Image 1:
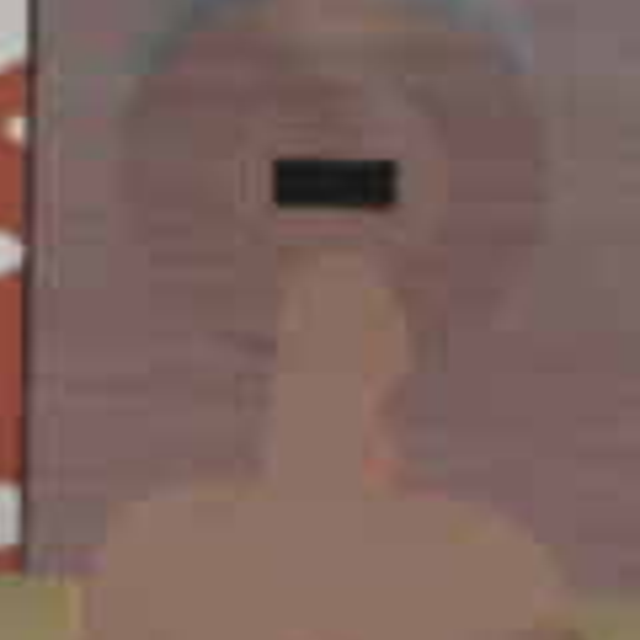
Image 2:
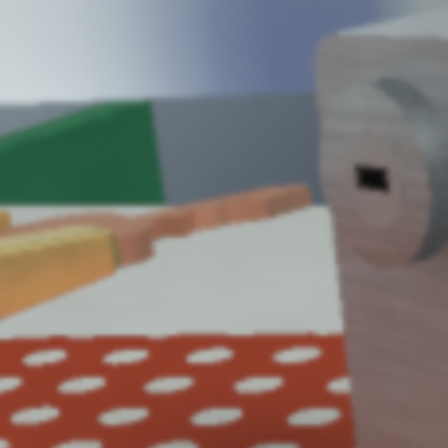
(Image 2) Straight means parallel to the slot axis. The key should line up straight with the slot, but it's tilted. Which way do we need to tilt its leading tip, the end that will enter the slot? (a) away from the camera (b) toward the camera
a

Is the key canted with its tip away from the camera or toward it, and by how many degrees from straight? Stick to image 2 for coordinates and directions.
Tip toward the camera, 3.1°

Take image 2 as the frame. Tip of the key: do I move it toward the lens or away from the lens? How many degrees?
Away from the lens, 3.1°

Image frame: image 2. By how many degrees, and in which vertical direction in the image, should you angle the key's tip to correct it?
2.5° up

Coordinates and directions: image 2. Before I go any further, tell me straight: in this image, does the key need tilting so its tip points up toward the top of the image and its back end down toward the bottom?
Yes

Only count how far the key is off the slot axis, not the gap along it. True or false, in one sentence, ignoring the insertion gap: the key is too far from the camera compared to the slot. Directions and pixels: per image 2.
False, it is not too far from the camera.
